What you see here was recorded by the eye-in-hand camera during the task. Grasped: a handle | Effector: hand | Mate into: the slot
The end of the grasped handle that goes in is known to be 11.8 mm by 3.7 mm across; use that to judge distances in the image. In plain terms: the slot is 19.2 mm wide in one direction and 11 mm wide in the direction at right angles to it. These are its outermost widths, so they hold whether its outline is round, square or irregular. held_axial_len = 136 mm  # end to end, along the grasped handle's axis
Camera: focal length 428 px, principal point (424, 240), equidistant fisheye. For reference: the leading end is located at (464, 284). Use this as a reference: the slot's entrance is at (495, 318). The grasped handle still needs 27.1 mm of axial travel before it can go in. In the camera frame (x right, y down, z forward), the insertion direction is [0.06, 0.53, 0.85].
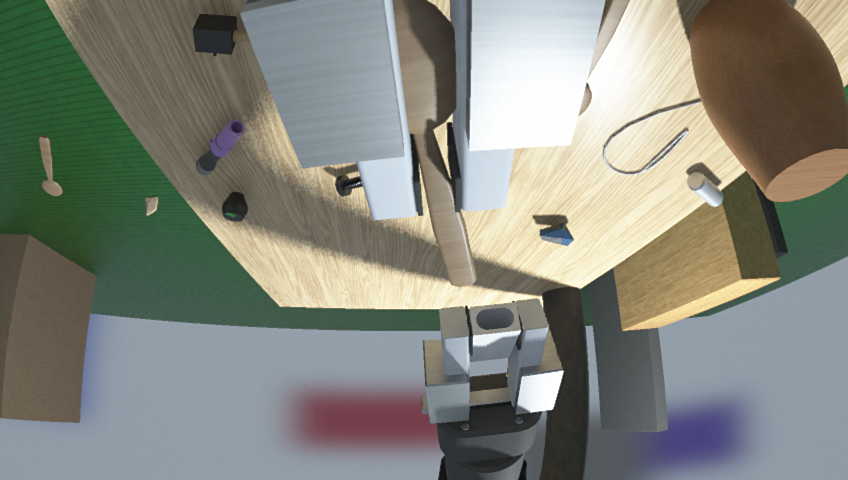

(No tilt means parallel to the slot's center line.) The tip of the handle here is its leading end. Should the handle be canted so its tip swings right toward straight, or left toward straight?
Left
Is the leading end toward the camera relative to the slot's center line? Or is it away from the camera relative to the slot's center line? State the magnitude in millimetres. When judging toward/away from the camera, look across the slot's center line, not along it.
Away, 3.2 mm
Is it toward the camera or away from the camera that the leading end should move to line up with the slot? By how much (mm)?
Toward, 3.2 mm
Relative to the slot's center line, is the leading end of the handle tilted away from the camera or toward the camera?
Away
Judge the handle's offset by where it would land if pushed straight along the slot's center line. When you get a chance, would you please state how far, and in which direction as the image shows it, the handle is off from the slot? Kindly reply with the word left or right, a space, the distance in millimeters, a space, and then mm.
left 17.0 mm
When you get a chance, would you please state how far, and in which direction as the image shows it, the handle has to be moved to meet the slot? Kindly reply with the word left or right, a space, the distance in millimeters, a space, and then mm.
right 17.0 mm
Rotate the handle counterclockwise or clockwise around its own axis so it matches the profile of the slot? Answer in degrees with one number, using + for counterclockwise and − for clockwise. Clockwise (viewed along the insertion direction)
0
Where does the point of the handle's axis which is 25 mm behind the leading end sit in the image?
(457, 257)
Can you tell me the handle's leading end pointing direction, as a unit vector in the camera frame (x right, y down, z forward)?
[0.19, 0.51, 0.84]
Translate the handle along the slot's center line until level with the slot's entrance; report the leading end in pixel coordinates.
(462, 307)
